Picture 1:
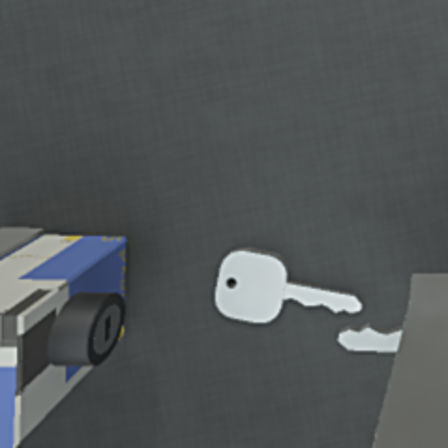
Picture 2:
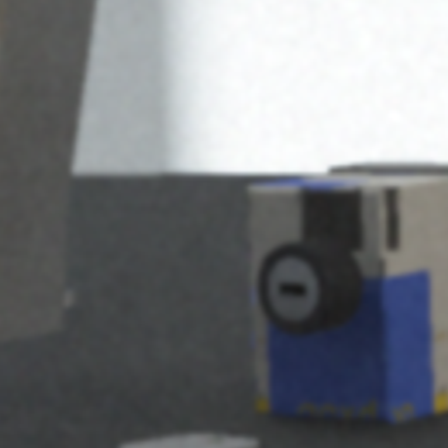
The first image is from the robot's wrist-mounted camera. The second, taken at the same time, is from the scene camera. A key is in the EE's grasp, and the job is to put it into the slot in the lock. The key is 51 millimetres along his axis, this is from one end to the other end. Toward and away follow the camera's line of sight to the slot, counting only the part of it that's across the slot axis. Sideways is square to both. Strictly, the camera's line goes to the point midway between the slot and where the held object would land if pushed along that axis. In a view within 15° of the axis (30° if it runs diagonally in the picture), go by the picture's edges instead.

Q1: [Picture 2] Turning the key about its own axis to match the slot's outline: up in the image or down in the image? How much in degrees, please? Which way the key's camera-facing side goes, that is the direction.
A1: down, 1°
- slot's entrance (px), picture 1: (107, 328)
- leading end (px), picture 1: (339, 335)
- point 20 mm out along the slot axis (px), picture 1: (173, 329)
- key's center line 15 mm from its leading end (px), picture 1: (390, 337)
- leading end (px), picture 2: (69, 297)
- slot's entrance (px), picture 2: (292, 289)
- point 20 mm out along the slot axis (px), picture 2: (231, 300)
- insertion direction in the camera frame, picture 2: [0.54, -0.04, 0.84]
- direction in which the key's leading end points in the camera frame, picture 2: [0.56, -0.05, 0.82]
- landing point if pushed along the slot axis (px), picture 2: (305, 256)
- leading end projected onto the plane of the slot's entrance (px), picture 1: (93, 330)
